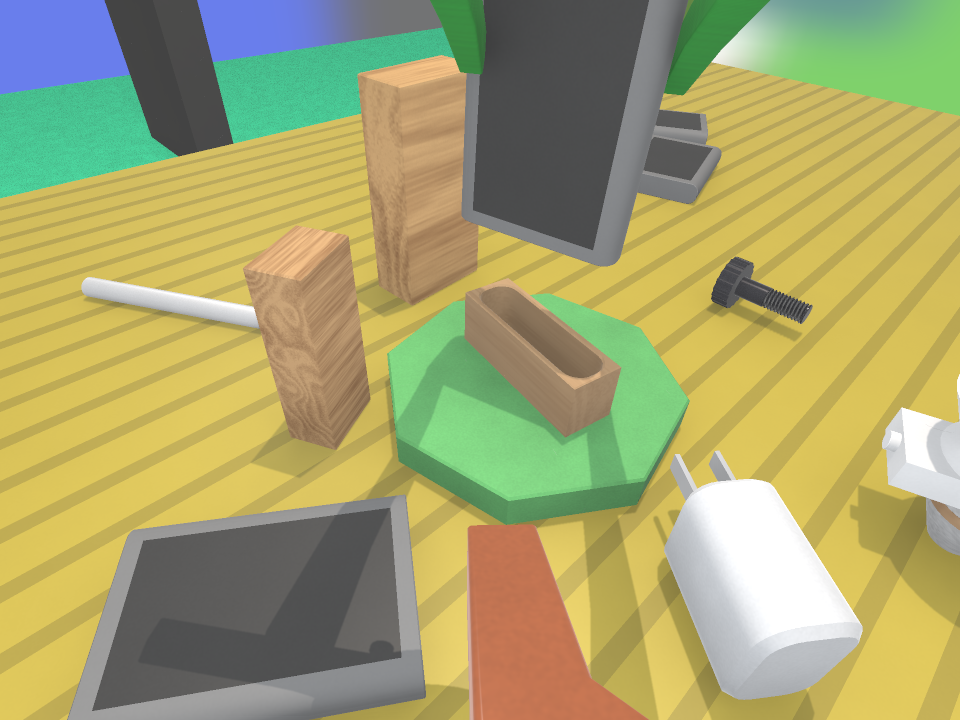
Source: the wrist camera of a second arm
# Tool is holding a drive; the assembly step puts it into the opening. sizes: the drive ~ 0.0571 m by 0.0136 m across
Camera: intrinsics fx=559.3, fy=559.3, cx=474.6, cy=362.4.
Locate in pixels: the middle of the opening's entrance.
(537, 326)

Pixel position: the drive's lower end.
(537, 234)

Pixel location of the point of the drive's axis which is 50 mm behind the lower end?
(560, 73)

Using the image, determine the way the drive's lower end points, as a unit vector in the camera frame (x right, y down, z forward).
[-0.05, 0.73, 0.68]

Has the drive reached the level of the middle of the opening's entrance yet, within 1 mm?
No

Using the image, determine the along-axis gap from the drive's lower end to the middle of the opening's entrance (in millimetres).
30 mm

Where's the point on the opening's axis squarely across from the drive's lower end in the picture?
(546, 251)

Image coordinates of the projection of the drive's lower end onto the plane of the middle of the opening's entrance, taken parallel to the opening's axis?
(529, 308)

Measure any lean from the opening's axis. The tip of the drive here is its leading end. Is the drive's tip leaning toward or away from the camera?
It's leaning away from the camera.

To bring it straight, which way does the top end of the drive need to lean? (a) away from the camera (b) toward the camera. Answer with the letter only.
a

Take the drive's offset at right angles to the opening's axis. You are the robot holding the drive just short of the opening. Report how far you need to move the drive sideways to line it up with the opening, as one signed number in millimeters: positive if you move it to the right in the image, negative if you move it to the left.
+4 mm

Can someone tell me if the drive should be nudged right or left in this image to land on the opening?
It should be nudged right.

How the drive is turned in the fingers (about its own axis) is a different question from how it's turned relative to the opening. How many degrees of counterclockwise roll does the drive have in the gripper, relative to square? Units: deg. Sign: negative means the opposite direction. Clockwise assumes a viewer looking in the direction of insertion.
-22

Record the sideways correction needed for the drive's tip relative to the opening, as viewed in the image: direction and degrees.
Right, 2°

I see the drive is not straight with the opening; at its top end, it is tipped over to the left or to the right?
It is tipped to the right.

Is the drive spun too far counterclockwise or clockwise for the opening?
Counterclockwise

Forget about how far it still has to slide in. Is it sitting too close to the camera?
No

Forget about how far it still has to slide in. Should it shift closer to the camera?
Yes
